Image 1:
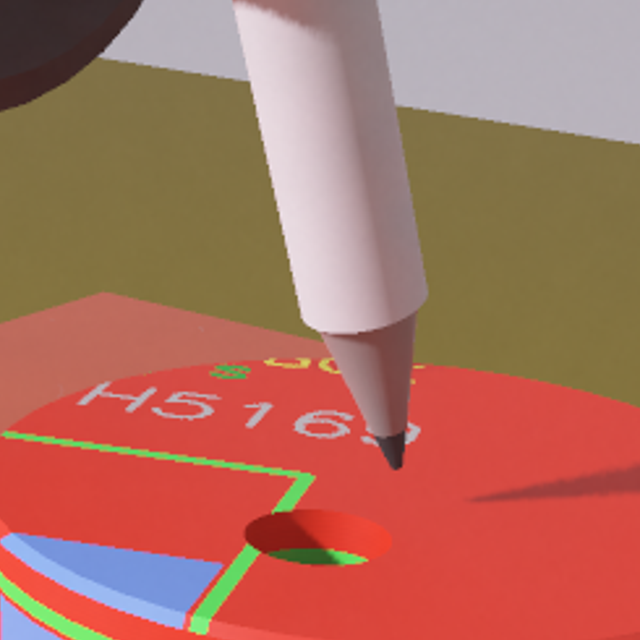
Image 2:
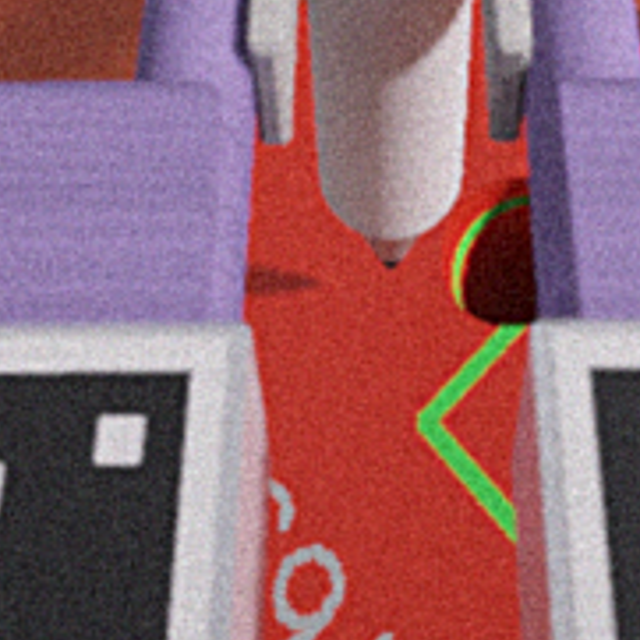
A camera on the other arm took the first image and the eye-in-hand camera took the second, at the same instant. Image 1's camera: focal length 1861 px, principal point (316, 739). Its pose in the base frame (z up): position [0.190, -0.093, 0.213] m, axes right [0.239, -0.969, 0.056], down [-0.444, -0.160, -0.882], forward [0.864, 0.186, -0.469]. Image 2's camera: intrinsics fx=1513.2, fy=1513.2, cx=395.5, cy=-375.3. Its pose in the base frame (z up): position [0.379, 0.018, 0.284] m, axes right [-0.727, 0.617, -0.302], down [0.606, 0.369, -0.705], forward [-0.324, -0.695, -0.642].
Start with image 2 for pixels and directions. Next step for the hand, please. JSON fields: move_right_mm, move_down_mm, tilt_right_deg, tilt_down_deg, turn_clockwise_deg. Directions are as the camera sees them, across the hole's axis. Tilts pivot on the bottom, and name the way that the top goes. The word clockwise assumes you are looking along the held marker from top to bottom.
{"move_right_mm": 11.2, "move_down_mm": -2.0, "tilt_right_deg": -18, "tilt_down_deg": 0, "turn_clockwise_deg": 0}
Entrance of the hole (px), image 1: (317, 536)
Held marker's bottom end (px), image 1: (396, 466)
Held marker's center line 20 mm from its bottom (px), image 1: (361, 287)
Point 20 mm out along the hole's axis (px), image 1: (329, 340)
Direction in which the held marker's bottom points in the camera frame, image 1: [0.20, 0.77, 0.60]
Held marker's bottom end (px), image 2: (390, 264)
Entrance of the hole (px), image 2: (514, 249)
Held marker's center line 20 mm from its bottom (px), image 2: (389, 160)
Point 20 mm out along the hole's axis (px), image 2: (458, 150)
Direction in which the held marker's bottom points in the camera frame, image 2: [0.00, 0.73, 0.68]
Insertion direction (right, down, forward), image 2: [0.30, 0.70, 0.64]
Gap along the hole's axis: 5 mm
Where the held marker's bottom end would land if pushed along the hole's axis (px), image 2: (405, 285)
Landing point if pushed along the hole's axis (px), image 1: (393, 511)
